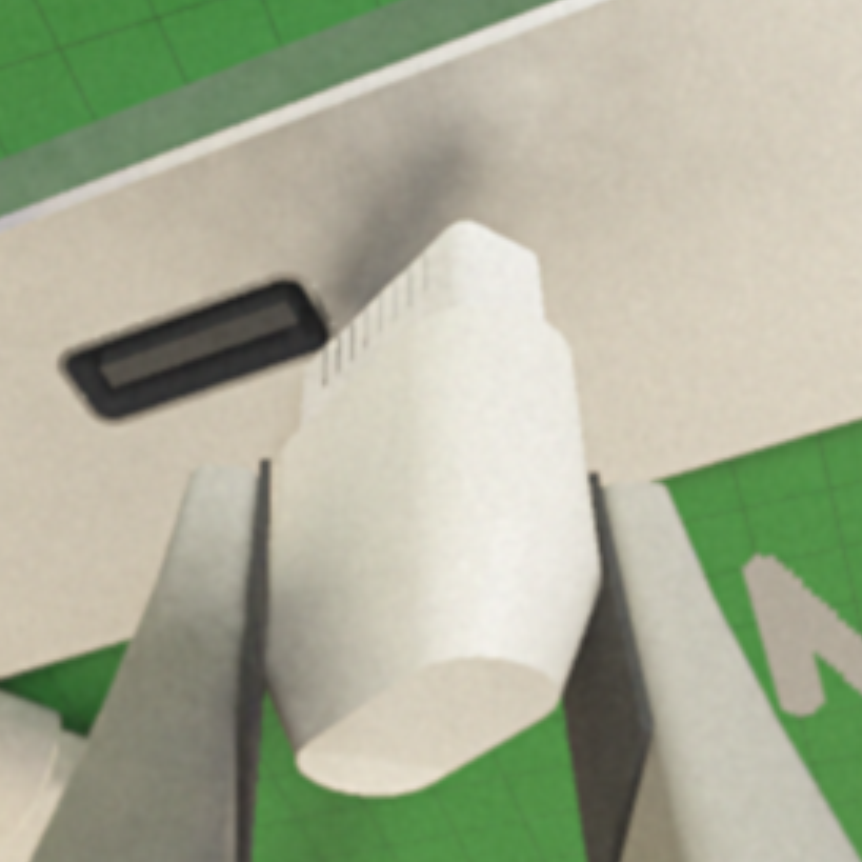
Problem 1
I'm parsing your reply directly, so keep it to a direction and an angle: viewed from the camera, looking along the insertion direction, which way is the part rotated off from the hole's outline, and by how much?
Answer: counterclockwise 32.3°

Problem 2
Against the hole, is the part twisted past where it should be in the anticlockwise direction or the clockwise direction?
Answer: anticlockwise

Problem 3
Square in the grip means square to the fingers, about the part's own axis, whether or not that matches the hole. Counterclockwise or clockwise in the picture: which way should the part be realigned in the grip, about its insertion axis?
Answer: counterclockwise

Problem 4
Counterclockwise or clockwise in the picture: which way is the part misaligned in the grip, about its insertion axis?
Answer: clockwise

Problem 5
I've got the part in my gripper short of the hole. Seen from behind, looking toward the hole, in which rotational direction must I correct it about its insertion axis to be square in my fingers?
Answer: Counter-clockwise

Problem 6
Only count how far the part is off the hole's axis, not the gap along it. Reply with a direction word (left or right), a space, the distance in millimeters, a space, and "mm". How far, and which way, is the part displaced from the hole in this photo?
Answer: right 17.0 mm

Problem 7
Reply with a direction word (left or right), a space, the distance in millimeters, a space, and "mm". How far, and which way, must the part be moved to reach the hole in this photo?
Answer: left 17.0 mm

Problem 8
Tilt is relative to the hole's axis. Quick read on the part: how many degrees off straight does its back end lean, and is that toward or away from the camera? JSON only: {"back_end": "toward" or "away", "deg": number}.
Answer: {"back_end": "away", "deg": 10.6}

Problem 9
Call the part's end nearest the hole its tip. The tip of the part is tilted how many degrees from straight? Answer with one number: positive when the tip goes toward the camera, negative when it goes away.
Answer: +10.6°

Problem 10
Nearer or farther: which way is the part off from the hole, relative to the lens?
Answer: Nearer
